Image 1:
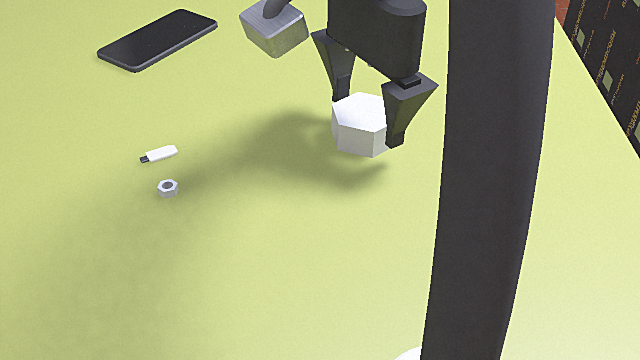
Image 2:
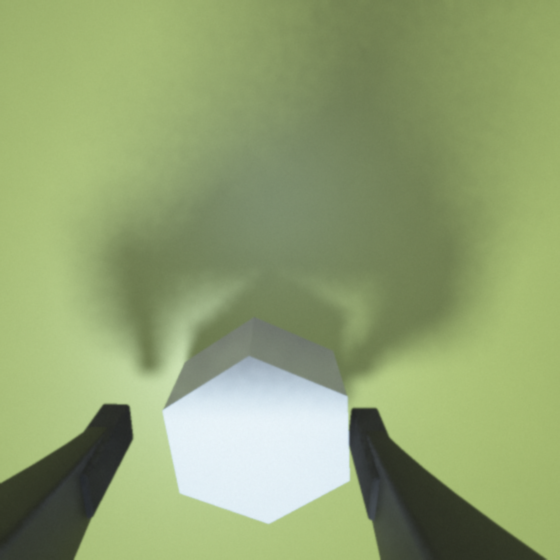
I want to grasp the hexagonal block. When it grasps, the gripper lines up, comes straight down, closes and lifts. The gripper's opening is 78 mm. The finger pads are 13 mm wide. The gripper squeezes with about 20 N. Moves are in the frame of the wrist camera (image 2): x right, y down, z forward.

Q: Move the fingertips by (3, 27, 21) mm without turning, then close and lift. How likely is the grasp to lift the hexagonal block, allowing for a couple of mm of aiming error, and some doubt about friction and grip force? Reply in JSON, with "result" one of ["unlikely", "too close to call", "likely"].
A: {"result": "too close to call"}

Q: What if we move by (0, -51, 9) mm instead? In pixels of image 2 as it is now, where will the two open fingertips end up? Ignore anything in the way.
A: (143, 279) and (345, 284)

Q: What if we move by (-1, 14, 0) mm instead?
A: (130, 461) and (346, 463)
